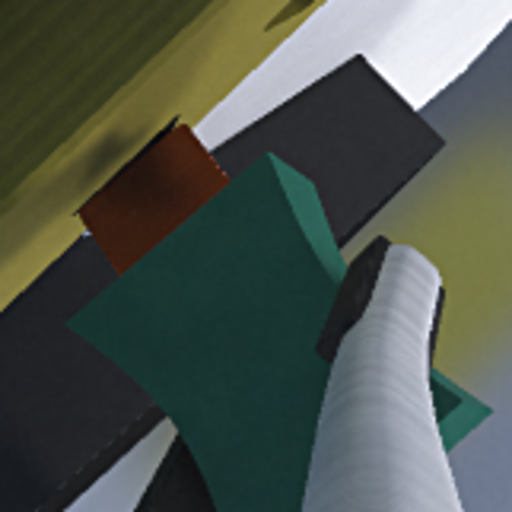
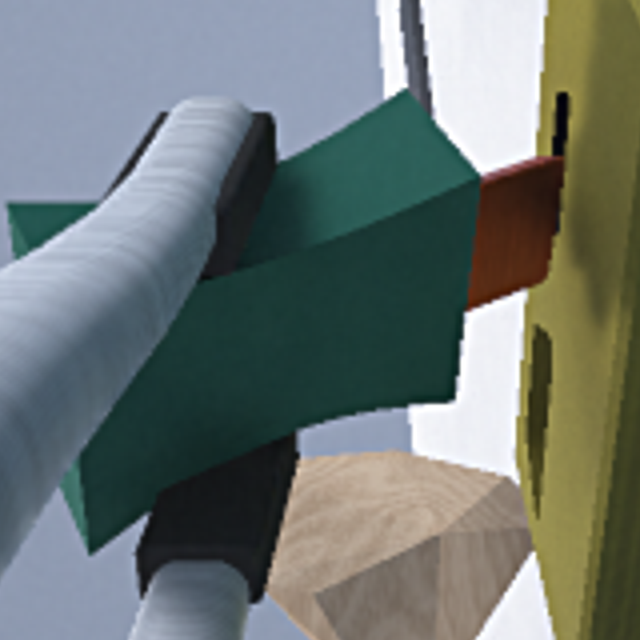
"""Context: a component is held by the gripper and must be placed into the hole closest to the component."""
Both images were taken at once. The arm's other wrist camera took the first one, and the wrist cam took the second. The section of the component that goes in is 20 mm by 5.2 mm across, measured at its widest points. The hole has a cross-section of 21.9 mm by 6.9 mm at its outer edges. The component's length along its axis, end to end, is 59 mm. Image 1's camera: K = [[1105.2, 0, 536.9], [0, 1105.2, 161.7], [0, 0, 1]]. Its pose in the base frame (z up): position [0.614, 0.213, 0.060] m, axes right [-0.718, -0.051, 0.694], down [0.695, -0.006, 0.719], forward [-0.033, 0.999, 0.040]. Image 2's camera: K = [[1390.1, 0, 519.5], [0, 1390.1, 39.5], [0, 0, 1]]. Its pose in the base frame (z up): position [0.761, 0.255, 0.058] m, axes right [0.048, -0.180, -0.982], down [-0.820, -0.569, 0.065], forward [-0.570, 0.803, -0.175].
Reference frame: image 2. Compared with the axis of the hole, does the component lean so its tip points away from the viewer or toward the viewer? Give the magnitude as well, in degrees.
away, 18.6°
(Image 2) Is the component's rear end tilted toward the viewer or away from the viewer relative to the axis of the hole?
toward
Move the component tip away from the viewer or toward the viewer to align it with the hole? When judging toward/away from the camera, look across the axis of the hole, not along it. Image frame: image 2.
away
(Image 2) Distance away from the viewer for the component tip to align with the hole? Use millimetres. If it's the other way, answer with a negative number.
4.3
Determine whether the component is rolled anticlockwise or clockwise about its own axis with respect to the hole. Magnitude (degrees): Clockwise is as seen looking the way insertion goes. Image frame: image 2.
clockwise, 1.4°
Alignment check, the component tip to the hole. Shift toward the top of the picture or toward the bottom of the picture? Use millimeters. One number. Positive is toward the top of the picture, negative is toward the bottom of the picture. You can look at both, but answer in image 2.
6.4
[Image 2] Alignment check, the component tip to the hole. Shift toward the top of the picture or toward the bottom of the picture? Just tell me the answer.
up
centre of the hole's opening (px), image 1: (130,165)
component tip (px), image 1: (139,171)
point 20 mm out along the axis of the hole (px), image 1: (224,260)
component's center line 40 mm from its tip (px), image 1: (292,383)
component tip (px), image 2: (545,208)
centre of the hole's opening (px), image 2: (558,154)
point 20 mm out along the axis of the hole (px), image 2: (396,167)
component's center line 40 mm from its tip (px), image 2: (230,321)
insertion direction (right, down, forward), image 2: [0.98, -0.06, 0.17]
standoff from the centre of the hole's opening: 3.0 mm
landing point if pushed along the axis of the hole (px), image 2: (570,206)
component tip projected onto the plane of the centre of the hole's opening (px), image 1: (124,156)
